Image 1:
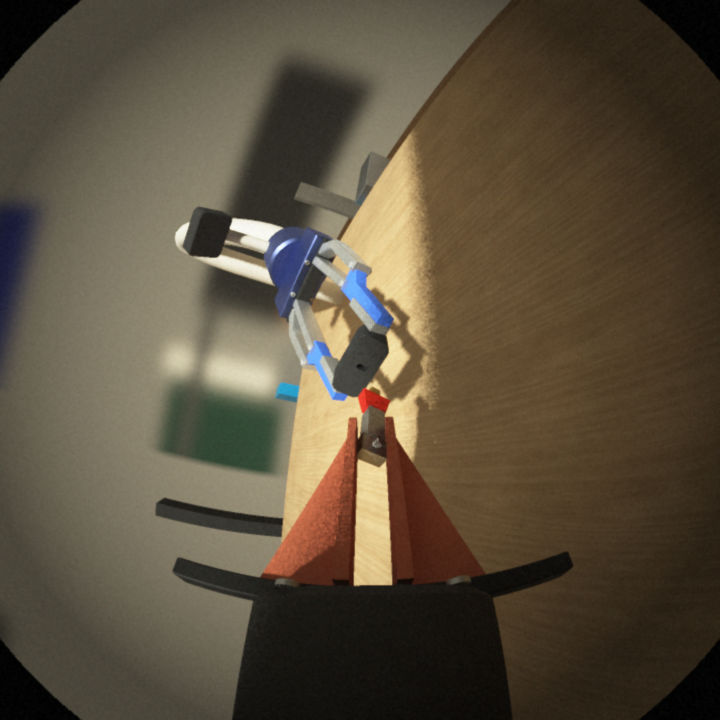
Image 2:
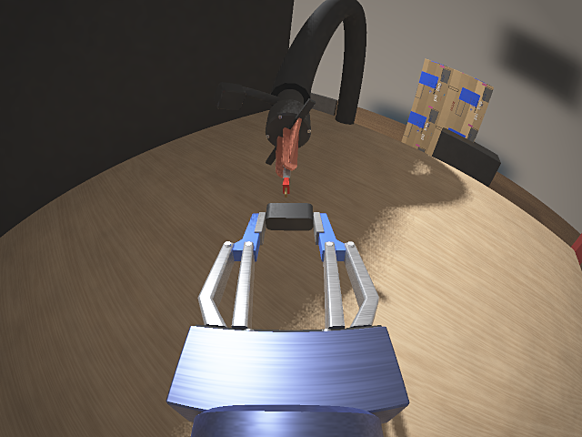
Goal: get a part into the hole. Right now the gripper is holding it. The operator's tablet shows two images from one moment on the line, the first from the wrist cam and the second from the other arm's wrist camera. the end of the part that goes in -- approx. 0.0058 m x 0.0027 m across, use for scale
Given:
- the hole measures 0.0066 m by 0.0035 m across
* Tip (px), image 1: (374, 389)
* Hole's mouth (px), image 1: (362, 367)
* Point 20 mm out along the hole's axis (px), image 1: (361, 387)
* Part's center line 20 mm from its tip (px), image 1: (373, 414)
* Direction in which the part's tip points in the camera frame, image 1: [0.07, -0.46, 0.89]
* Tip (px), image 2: (285, 195)
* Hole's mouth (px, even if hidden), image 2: (288, 210)
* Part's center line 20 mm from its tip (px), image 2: (286, 180)
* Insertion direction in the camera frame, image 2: [-0.02, 0.81, -0.58]
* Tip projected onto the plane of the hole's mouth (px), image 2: (284, 214)
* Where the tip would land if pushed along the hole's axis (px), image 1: (373, 367)
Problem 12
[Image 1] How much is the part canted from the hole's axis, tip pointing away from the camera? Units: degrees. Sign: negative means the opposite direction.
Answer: 1.5
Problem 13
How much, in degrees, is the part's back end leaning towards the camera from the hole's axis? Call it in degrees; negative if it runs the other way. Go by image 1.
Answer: 1.5
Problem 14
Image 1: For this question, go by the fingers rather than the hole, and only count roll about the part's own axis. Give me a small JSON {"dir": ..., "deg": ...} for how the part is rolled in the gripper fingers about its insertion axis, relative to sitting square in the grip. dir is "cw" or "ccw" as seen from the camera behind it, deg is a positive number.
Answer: {"dir": "cw", "deg": 30.6}
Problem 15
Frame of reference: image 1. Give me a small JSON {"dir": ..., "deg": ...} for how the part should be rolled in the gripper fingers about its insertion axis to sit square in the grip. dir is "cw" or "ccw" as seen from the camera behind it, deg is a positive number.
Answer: {"dir": "ccw", "deg": 30.6}
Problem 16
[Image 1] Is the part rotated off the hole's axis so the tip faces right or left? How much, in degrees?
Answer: 2.9° right
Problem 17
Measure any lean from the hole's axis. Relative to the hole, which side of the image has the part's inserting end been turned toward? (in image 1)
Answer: Right
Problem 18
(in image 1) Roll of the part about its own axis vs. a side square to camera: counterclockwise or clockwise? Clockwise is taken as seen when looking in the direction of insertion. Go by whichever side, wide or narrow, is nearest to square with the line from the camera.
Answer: Clockwise
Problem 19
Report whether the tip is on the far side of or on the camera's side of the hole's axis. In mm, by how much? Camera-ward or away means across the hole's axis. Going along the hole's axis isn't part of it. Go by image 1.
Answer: 0 mm
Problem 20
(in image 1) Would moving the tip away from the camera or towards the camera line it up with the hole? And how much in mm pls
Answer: 0 mm
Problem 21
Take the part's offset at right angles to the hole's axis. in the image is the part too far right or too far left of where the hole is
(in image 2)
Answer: too far left
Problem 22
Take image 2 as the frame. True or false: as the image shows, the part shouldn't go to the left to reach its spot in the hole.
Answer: True
